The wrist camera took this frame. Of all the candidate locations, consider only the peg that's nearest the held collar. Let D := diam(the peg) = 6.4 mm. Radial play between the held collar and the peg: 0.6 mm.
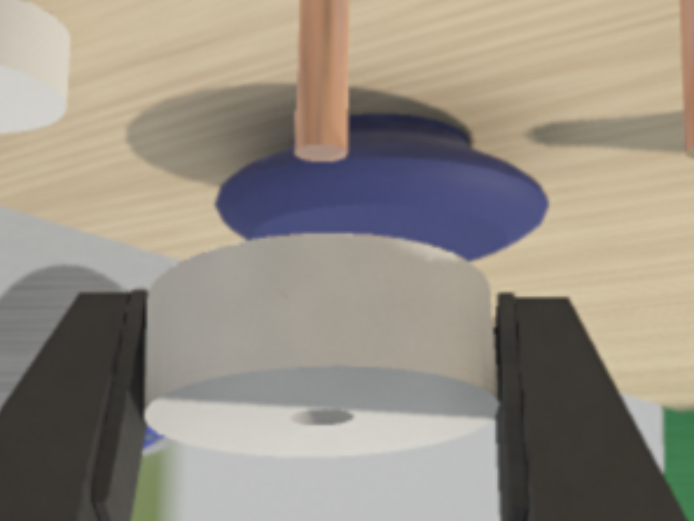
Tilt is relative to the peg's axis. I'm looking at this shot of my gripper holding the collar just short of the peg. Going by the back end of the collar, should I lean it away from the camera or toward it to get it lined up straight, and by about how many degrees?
Away from the camera, 8°
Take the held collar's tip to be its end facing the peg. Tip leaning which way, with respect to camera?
Away from the camera.
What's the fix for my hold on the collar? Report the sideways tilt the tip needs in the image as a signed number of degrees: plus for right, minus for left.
3°
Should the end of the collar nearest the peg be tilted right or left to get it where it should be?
right
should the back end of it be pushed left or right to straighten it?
left
